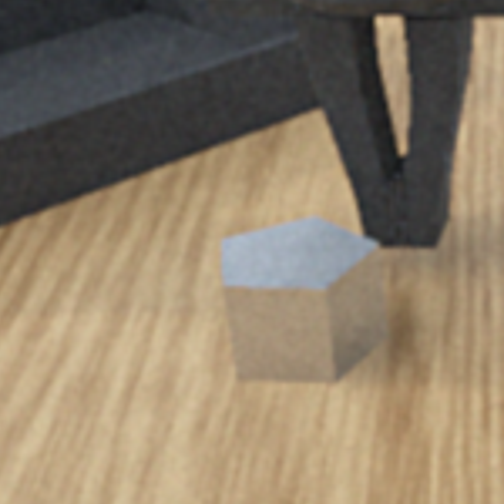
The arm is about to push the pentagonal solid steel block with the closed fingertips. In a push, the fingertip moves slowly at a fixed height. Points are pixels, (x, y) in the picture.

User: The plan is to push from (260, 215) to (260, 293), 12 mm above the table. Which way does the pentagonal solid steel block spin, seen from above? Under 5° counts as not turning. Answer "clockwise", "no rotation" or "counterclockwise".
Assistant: counterclockwise
